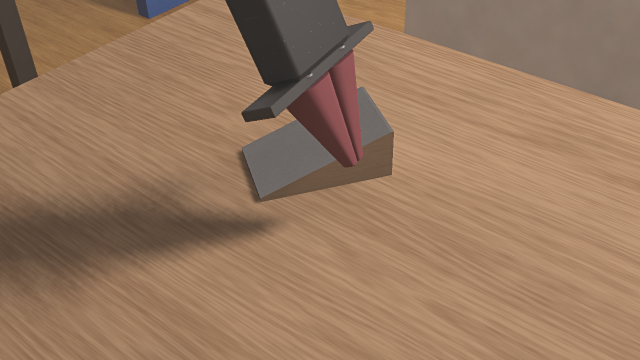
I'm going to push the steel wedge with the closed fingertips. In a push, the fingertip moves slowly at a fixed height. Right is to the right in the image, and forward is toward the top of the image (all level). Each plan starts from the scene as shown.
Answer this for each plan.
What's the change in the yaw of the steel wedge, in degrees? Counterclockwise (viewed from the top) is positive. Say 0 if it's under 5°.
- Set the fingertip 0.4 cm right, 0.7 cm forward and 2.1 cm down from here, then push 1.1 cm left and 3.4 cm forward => 0
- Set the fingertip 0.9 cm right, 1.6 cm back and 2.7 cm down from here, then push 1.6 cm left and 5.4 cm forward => 0
